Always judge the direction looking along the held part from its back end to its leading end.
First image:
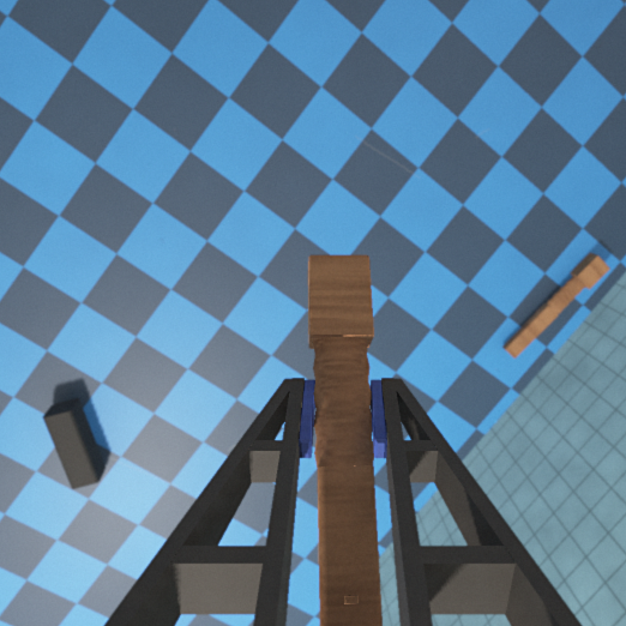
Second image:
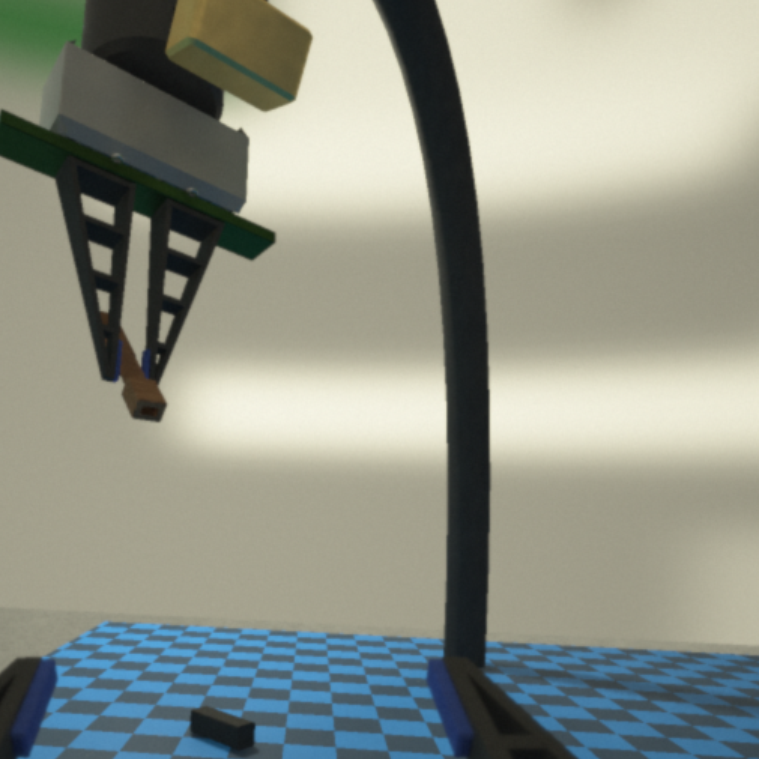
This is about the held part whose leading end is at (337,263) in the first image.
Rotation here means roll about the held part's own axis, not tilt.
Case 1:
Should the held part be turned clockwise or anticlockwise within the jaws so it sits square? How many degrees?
4.8° anticlockwise
